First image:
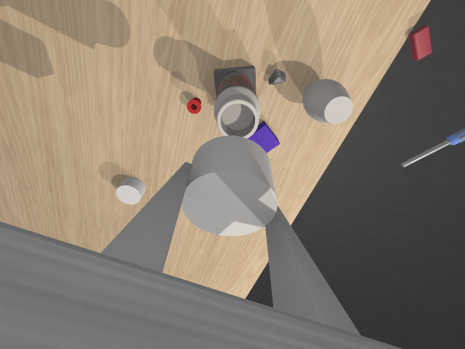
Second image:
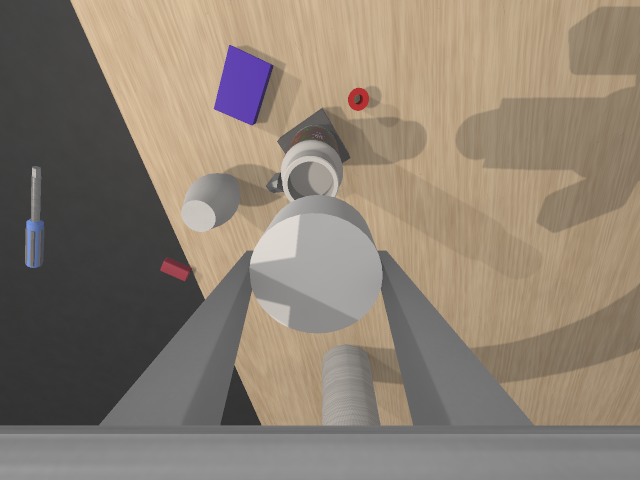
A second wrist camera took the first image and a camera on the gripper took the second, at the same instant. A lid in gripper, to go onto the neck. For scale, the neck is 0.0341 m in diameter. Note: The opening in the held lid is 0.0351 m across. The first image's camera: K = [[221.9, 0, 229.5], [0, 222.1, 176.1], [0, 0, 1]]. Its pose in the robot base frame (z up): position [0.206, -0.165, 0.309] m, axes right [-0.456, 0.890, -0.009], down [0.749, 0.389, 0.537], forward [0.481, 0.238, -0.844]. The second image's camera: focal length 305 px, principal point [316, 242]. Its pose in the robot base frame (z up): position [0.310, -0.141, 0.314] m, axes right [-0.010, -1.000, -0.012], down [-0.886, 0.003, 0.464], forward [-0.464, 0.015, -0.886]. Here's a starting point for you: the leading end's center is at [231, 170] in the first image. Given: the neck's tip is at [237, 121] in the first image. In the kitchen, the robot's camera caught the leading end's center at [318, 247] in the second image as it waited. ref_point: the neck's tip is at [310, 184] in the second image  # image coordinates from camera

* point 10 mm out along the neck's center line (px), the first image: [238, 125]
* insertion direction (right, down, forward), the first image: [0.01, -0.54, 0.84]
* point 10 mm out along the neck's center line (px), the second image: [310, 190]
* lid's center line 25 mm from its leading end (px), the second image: [315, 277]
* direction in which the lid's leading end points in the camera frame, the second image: [0.05, -0.35, 0.94]
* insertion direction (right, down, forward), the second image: [0.01, -0.46, 0.89]
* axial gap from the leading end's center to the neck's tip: 79.7 mm
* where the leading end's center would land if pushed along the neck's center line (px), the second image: [319, 183]
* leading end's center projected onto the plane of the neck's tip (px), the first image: [231, 118]
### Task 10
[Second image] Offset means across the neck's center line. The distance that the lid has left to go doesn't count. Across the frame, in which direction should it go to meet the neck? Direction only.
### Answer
left
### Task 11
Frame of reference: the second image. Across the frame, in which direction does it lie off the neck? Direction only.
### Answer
right
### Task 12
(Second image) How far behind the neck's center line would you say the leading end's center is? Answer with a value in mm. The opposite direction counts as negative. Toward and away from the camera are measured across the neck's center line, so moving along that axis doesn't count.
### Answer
-0.9
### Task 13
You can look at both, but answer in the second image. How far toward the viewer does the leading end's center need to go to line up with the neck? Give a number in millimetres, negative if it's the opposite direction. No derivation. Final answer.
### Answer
-0.9
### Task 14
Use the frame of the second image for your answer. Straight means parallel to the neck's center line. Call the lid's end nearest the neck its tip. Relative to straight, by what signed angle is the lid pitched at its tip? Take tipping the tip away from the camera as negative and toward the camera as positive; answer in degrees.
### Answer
-7°
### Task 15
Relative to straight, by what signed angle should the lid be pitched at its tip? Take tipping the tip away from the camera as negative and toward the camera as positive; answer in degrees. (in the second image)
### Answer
+7°
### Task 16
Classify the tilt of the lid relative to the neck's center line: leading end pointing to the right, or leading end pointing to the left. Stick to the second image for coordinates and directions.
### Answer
right
